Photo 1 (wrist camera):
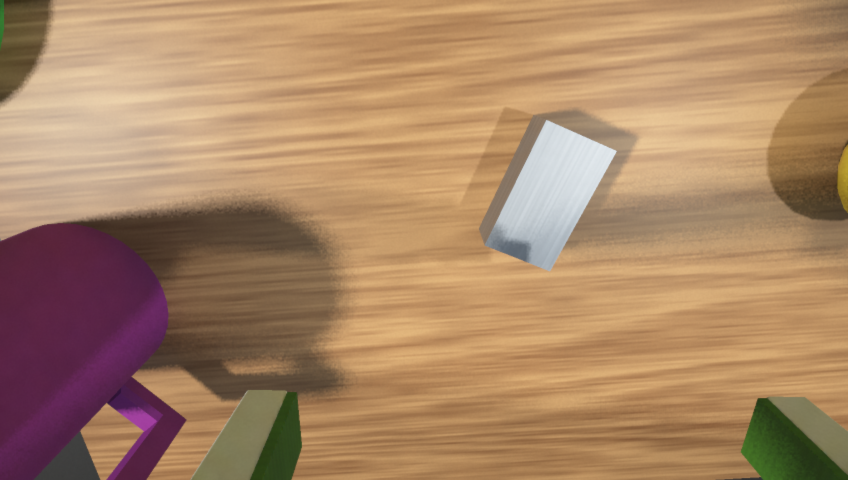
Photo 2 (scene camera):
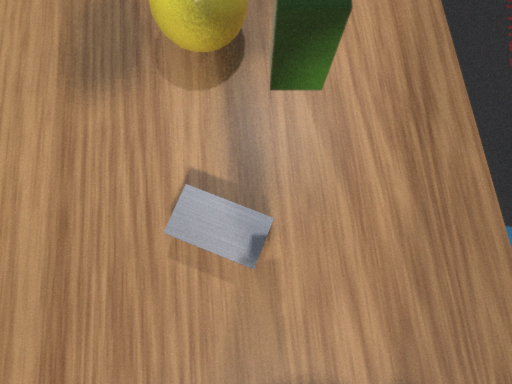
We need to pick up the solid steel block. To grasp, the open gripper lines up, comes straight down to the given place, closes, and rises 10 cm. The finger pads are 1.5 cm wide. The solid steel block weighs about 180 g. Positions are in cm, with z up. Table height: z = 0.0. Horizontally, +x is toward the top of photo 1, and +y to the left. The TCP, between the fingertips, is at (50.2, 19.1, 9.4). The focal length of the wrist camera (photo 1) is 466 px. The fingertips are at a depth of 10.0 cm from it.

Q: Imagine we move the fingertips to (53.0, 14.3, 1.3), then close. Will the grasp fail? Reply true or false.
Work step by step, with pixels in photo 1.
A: Open fingertips: (485, 194) and (754, 198)
Their height above the table: 1.3 cm
Way in: clear.
The fingers overlap it by 0.6 cm from their tips.
Width at the pads: 2.6 cm
Once gripped, the pads press on it head-on.
Weight: about 180 g
Center of mass: (541, 193), 0.0 cm horizontally from the middle of where it's gripped
The pads can hold that.
Answer: false

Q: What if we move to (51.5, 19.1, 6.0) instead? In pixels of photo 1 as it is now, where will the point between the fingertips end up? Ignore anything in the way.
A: (502, 294)

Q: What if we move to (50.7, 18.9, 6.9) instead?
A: (513, 338)

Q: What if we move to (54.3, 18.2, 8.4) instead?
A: (575, 226)
